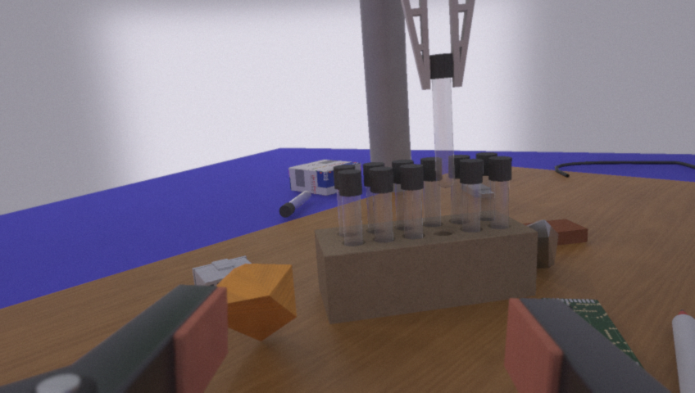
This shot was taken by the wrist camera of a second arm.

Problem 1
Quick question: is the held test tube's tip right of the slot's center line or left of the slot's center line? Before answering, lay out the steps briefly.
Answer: Leading end at (445, 187), slot at (442, 232)
Gap along the axis ≈ 24.2 mm
Pushed straight in, it lands at (446, 232)
Its miss has a component of 3.6 px right
Scale that way ≈ 1.92 px/mm
Offset = 3.6 / 1.92 = 1.9 mm
So: right
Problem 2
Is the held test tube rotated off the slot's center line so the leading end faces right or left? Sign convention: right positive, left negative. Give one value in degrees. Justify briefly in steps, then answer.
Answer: Leading end at (445, 187)
50 mm back along its center line: (441, 89)
If it were straight, that would be at (444, 89)
The difference has a component of 2.9 px left
At about 2.06 px/mm, that's 2.9 / 2.06 = 1.4 mm
Its tail end leans asin(1.4 / 50) = 2° that way, so its leading end points right
So: 2
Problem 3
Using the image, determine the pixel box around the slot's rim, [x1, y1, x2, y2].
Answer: [433, 229, 452, 235]
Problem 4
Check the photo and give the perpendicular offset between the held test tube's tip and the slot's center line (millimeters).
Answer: 1.9 mm
